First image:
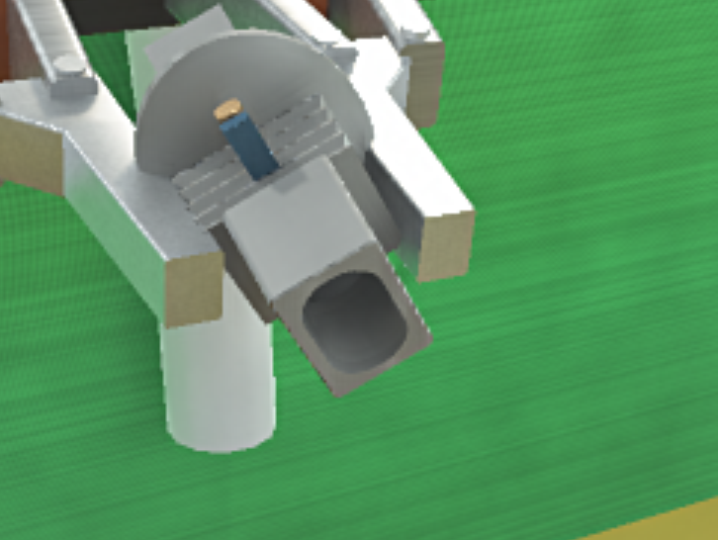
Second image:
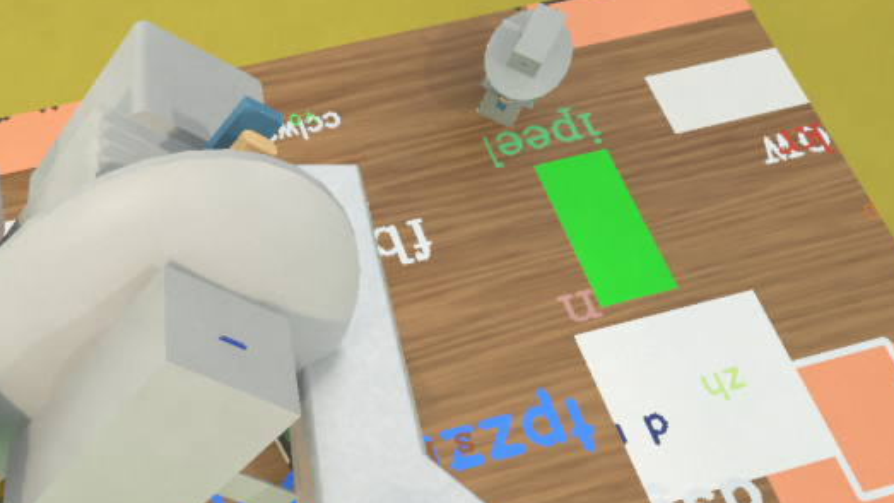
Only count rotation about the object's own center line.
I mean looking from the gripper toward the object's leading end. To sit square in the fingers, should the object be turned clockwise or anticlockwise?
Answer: Anticlockwise

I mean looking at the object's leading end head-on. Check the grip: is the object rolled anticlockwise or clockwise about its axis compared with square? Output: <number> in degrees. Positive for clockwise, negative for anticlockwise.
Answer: -30.5

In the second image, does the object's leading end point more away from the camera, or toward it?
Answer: Away
